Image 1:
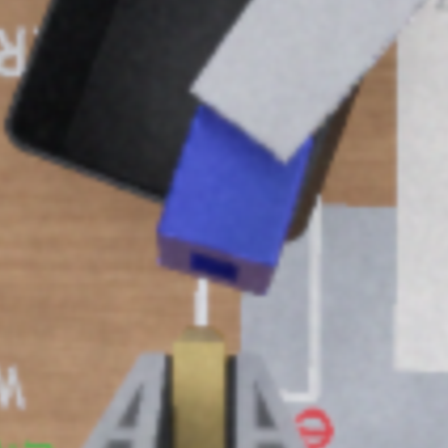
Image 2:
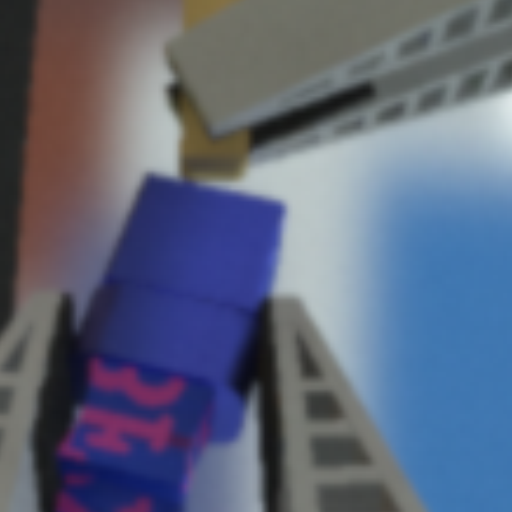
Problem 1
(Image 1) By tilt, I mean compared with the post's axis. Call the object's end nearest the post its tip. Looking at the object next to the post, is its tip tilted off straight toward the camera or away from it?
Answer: Its tip is tilted off toward the camera.

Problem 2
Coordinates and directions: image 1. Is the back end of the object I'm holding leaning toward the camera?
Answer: No.

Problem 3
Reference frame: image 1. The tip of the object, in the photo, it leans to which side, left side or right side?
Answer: left

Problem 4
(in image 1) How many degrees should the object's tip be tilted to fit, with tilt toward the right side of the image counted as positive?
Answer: 17°

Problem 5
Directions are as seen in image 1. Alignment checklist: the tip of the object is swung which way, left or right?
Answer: left

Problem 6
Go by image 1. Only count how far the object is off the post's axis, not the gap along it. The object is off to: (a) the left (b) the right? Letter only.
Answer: b

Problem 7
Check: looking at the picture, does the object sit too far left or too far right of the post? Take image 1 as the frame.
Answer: Too far right

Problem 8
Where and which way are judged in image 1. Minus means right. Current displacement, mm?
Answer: -1.9 mm
